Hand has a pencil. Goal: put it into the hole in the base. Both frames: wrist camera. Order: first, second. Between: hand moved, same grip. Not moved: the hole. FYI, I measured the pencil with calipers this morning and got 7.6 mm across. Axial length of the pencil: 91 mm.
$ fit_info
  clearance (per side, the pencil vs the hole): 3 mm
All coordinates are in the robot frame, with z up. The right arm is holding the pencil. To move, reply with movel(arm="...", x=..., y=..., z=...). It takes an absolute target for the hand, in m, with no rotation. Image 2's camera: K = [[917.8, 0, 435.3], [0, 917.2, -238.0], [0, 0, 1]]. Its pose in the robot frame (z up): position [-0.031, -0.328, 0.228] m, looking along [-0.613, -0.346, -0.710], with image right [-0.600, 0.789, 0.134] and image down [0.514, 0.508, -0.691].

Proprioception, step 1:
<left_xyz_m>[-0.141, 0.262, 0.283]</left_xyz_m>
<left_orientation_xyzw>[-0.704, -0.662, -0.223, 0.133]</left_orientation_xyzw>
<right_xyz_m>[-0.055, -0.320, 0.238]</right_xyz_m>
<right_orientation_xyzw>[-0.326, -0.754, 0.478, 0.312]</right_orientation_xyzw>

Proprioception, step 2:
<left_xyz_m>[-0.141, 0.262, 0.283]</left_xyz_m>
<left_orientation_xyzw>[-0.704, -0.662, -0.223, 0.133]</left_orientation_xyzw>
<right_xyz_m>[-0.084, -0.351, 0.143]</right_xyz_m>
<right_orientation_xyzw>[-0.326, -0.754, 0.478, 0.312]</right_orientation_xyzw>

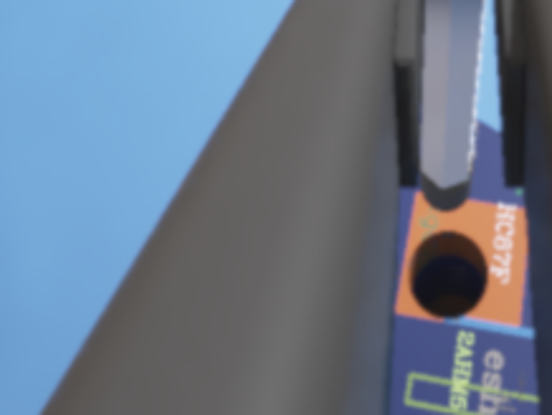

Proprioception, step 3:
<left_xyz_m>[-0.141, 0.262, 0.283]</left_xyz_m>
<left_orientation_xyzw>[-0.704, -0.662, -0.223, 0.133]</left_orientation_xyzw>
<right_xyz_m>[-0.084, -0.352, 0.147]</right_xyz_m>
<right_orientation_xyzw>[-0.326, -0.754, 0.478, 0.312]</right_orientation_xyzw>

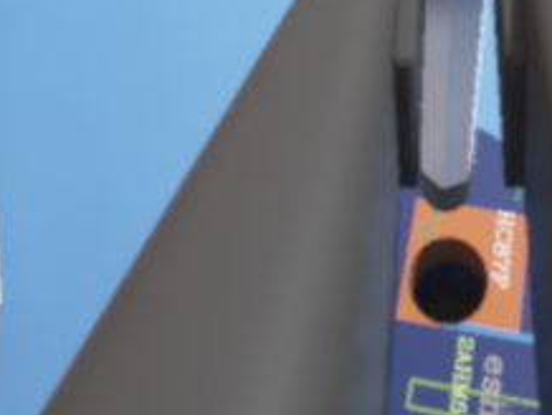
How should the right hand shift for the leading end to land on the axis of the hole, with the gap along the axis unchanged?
movel(arm="right", x=-0.081, y=-0.350, z=0.147)
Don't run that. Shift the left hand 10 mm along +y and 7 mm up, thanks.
movel(arm="left", x=-0.141, y=0.272, z=0.290)
